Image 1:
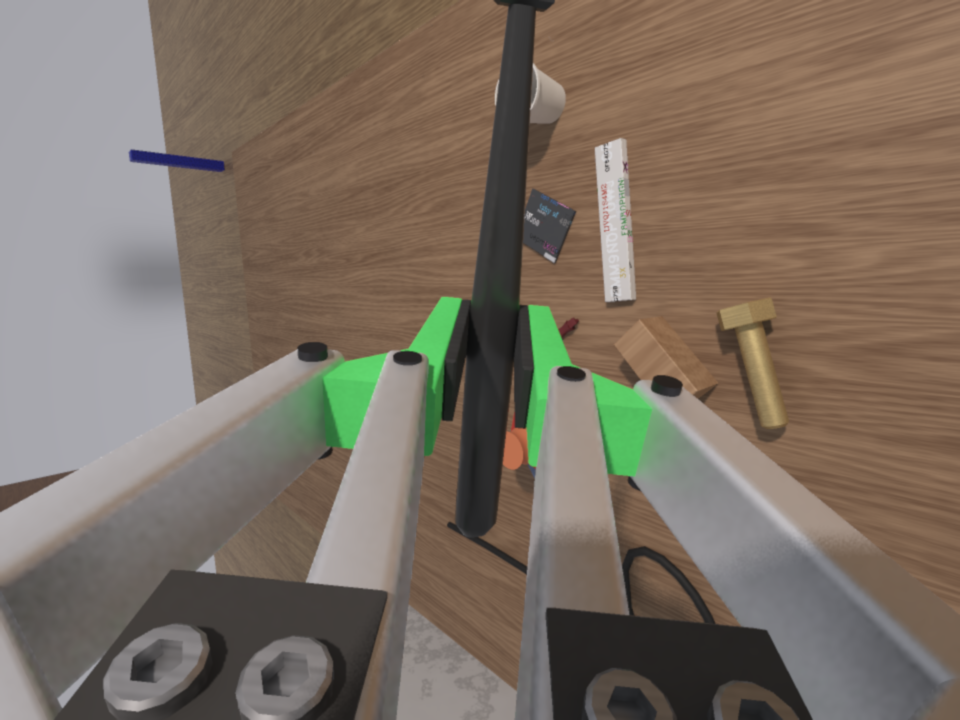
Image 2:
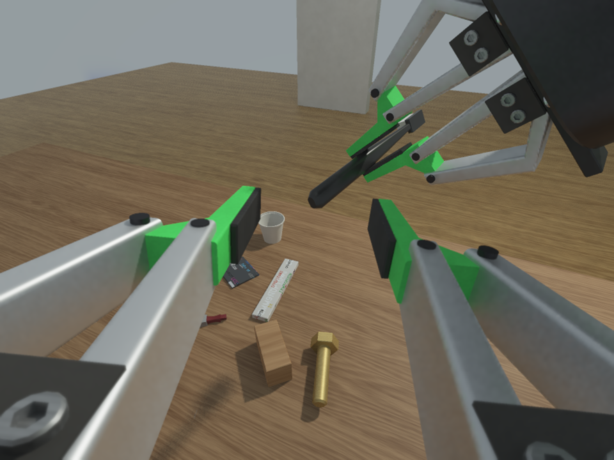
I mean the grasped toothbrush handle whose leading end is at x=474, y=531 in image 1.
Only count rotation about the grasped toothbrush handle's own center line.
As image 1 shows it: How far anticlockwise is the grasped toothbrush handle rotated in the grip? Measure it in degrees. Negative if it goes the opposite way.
17
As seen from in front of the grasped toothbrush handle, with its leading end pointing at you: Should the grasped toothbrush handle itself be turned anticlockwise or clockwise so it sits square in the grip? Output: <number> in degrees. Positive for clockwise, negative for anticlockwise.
-17
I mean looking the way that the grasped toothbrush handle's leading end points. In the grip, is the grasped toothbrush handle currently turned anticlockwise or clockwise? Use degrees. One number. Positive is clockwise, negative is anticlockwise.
-17
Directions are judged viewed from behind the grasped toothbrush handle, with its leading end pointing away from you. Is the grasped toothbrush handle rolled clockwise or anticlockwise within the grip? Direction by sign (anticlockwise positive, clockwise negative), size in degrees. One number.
17
